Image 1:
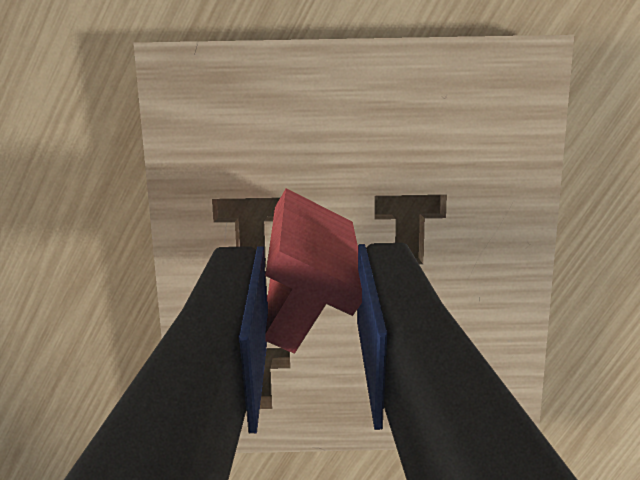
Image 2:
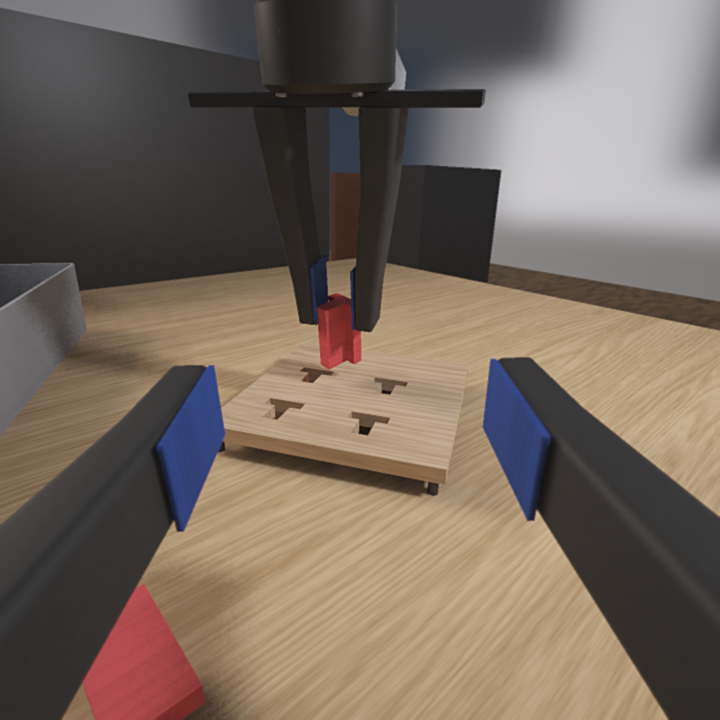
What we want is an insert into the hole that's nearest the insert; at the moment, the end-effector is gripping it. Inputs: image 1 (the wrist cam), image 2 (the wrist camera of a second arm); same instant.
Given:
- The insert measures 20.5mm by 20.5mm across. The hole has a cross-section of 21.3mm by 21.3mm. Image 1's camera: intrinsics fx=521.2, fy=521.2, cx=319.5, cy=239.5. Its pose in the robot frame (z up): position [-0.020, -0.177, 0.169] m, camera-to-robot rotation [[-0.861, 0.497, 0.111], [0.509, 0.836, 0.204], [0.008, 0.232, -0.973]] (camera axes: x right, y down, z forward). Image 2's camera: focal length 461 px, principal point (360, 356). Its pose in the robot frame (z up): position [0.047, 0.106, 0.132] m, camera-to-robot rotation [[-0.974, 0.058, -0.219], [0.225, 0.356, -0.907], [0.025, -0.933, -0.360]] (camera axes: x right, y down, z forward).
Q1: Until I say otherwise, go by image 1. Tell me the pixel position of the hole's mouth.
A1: (250, 233)

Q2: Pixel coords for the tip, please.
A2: (301, 235)

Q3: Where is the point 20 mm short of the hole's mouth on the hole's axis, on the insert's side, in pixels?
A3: (240, 250)

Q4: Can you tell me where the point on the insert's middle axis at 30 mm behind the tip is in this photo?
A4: (301, 290)

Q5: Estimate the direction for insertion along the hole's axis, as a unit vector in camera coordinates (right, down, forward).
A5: [-0.01, -0.23, 0.97]

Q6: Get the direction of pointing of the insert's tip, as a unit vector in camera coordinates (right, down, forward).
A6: [-0.03, -0.42, 0.91]

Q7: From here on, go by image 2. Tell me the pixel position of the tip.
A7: (337, 360)

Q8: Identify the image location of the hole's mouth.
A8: (312, 375)

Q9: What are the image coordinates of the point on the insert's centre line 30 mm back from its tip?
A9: (335, 316)

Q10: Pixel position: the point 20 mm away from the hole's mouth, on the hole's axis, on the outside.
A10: (312, 345)

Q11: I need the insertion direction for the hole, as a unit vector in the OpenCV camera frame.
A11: [-0.03, 0.93, 0.36]

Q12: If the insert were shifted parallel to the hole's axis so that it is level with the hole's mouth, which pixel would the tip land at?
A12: (337, 378)

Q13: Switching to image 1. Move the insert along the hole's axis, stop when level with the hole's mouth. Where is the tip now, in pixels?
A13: (302, 227)

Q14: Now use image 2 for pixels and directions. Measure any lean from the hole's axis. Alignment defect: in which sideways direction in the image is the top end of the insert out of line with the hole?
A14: Left

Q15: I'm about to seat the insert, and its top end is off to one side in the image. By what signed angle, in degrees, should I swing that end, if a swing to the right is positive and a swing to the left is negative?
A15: 3°

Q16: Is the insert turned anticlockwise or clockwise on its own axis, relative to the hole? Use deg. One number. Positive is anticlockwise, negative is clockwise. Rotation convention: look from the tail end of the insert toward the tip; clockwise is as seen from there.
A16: -30

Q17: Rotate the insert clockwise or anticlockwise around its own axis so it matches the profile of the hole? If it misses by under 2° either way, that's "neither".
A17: Anticlockwise

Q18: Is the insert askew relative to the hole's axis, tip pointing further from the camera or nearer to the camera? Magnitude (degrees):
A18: Further, 11°

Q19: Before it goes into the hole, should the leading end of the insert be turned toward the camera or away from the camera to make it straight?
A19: toward

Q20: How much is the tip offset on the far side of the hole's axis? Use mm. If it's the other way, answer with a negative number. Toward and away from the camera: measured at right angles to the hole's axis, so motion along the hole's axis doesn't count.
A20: -4

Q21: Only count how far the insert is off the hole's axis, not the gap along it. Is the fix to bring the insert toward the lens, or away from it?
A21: Away from the lens, 4 mm.

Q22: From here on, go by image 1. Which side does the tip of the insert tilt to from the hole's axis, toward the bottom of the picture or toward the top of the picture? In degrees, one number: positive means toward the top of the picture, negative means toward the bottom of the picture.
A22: +11

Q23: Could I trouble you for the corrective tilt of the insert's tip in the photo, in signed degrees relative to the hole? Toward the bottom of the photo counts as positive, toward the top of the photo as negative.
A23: +11°
